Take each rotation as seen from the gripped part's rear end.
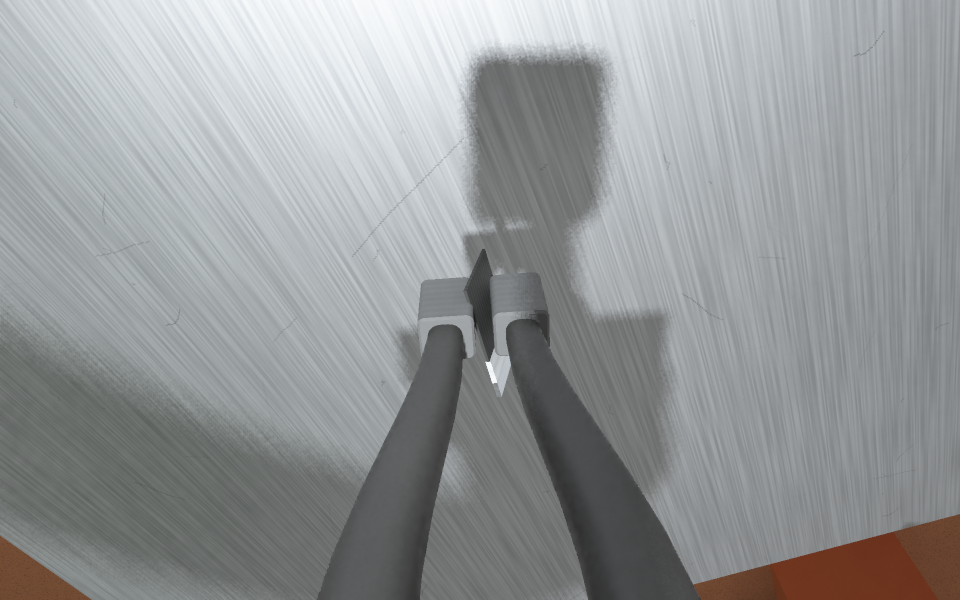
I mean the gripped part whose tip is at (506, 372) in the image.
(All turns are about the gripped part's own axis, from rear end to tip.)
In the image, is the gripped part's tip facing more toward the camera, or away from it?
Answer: Away
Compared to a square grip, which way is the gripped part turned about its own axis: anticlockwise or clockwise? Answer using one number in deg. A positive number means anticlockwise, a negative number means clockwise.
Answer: -15
